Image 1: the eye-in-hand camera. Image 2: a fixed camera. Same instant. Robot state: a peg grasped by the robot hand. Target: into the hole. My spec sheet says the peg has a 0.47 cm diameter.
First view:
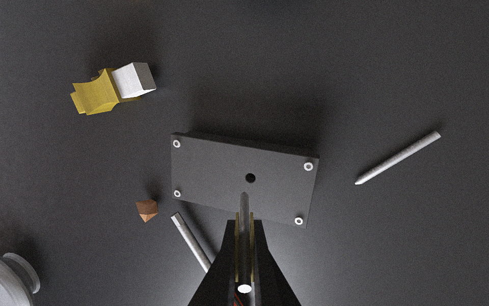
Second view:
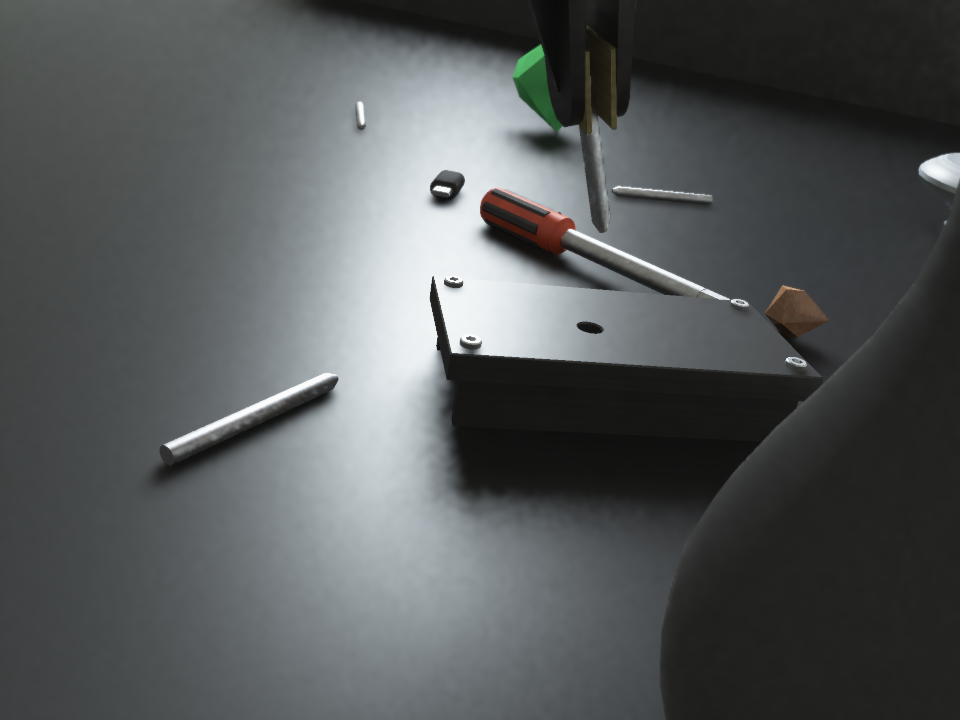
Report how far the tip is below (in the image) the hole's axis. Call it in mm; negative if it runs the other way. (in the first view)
-4

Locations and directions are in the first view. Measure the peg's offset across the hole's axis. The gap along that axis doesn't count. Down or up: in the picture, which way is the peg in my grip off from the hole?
up

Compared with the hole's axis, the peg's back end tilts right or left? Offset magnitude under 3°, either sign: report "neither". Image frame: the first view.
right

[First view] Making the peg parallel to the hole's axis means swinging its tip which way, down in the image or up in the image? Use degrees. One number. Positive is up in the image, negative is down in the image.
-11.5

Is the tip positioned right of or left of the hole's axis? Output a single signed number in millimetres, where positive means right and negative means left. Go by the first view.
4

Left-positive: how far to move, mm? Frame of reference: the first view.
4 mm

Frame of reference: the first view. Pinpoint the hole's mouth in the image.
[250, 178]

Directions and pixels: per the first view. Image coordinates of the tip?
[244, 192]

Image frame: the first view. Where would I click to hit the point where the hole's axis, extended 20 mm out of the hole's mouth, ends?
[241, 191]

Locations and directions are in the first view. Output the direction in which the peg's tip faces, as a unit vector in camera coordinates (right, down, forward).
[0.00, -0.50, 0.87]

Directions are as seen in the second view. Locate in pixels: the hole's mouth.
[590, 327]

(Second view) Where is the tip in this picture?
[603, 231]

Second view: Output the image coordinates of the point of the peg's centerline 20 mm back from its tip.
[592, 150]

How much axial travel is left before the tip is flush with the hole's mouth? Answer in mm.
28 mm

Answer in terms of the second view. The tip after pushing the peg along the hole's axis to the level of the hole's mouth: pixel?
[581, 333]

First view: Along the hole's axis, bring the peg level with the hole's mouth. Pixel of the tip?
[256, 173]
